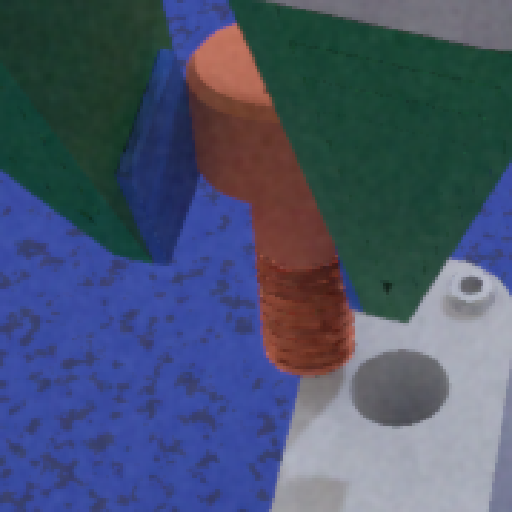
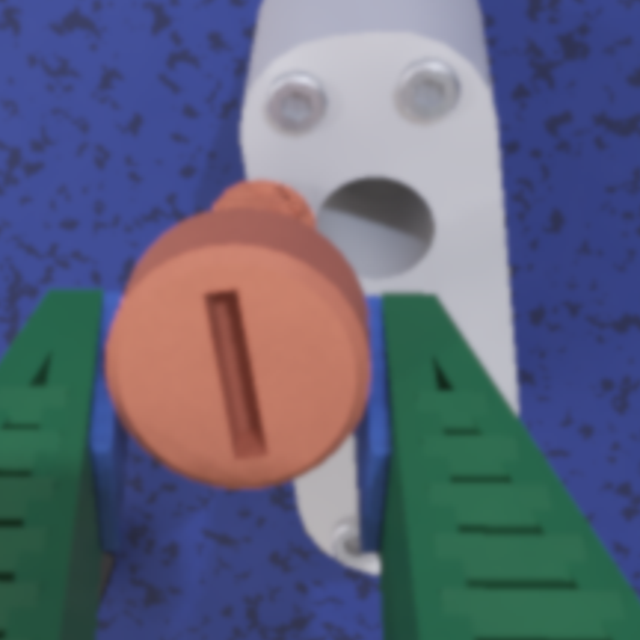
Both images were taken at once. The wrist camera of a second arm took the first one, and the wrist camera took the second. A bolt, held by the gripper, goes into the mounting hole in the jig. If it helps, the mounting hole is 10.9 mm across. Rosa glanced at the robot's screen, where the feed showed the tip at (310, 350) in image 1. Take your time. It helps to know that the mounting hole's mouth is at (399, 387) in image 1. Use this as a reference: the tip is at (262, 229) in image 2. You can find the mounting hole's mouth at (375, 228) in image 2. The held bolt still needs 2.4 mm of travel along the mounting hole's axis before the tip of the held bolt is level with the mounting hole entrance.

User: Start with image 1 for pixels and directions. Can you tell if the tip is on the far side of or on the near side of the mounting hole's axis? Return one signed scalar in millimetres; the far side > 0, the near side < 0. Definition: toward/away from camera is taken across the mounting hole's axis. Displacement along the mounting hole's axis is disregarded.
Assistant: 4.9

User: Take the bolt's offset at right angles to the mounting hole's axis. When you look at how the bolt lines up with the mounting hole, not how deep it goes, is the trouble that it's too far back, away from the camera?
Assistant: Yes

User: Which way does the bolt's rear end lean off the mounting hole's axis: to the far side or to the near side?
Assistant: Far side

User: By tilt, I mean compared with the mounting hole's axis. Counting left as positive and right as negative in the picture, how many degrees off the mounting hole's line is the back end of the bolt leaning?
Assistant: -5°

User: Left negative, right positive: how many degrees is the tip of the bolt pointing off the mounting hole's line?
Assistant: -5°
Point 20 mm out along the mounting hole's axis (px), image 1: (382, 246)
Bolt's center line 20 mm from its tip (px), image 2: (247, 312)
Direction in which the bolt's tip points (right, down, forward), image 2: [0.09, -0.27, 0.96]
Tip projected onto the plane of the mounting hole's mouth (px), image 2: (264, 216)
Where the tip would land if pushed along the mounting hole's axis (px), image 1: (312, 365)

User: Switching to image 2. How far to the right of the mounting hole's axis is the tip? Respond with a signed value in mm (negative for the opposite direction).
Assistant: -10.2

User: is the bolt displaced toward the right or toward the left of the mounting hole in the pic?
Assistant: toward the left
